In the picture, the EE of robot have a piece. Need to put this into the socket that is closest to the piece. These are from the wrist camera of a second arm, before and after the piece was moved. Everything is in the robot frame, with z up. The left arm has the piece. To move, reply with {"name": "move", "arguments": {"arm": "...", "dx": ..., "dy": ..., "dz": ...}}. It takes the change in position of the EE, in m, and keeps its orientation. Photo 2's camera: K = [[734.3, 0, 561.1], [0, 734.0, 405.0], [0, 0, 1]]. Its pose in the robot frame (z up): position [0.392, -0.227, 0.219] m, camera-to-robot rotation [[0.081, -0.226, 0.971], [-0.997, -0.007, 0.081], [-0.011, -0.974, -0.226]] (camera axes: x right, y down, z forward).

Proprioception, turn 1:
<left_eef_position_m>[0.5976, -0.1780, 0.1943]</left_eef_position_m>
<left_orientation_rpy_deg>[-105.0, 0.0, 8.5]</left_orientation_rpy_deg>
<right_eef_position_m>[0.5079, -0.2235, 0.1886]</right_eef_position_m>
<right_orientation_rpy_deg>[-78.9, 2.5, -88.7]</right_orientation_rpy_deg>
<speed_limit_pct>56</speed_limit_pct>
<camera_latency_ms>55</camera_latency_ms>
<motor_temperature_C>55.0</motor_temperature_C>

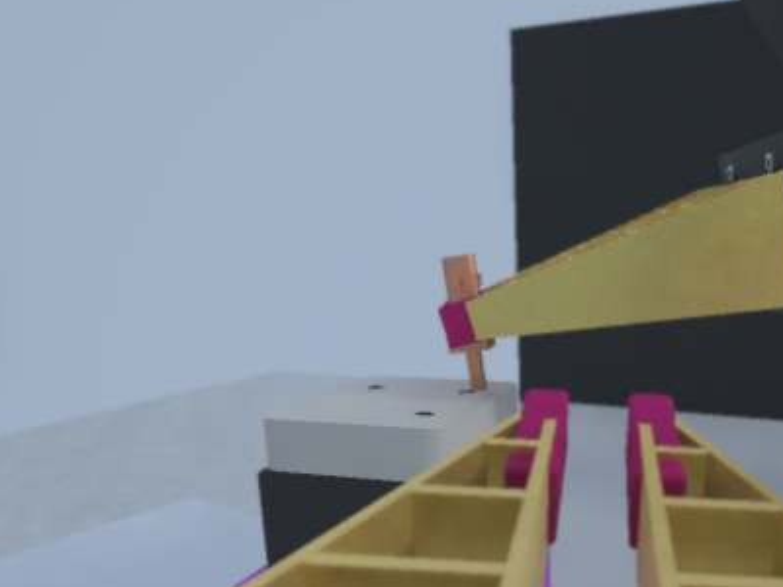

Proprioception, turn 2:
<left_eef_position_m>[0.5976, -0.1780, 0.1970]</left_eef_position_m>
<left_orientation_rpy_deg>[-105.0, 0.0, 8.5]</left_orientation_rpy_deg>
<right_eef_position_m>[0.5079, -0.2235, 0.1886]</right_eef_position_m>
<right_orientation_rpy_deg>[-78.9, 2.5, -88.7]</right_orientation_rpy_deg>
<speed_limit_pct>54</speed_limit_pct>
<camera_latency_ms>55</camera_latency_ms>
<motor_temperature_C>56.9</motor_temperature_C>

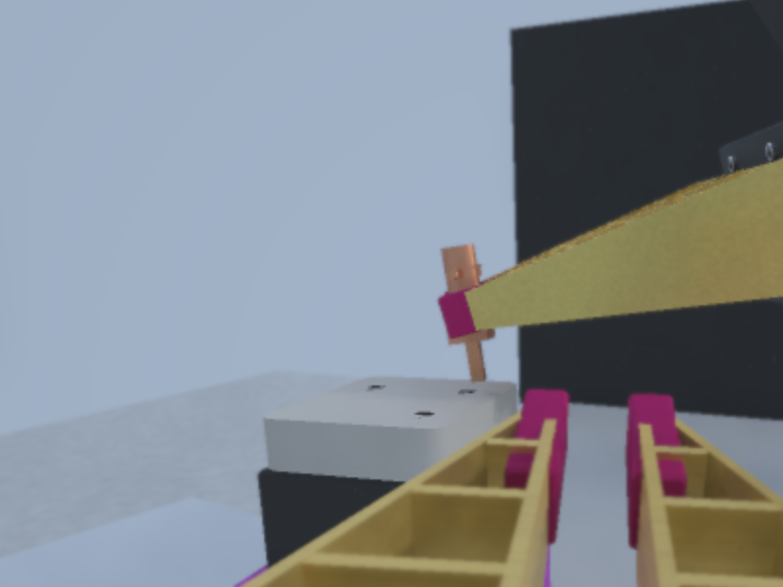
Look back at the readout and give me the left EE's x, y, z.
[0.5976, -0.1780, 0.1970]
